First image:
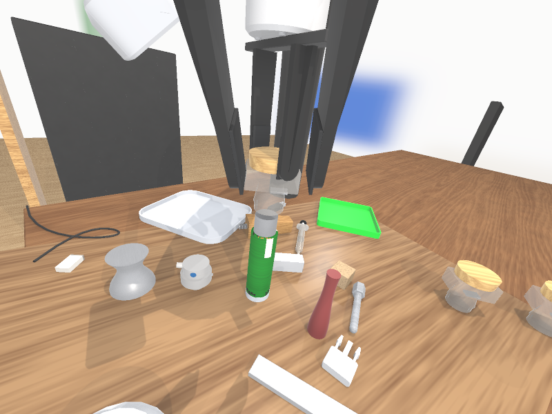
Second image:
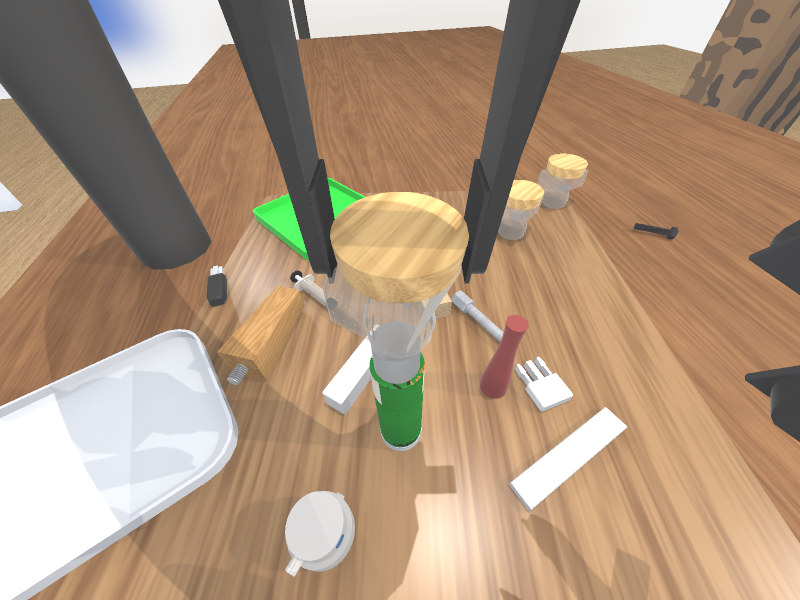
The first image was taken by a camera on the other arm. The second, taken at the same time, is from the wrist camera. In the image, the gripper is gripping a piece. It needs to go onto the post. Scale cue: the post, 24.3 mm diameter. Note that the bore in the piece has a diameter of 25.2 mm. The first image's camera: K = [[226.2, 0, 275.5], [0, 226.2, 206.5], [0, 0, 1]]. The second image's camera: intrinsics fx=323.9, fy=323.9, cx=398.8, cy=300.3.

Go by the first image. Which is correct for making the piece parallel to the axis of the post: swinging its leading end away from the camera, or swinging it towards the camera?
towards
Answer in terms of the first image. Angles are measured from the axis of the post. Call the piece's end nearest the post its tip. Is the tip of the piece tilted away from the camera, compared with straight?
Yes
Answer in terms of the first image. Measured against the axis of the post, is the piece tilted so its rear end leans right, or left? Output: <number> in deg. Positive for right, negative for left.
-1.2
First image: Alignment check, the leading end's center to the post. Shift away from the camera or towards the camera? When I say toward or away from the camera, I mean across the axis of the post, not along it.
away
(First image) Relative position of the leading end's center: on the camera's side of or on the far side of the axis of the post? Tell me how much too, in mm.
camera's side, 1.8 mm
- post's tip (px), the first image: (266, 214)
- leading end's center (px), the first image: (268, 208)
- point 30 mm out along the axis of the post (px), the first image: (269, 187)
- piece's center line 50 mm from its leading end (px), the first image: (273, 161)
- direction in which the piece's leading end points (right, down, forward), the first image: [-0.10, 0.88, 0.47]
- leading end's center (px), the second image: (399, 330)
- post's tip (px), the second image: (395, 340)
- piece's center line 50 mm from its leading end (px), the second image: (399, 246)
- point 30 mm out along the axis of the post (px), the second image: (393, 297)
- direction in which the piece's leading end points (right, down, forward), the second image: [0.00, 0.65, 0.76]
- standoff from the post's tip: 8.0 mm
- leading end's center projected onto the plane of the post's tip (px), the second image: (399, 340)
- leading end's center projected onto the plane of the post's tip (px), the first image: (267, 215)
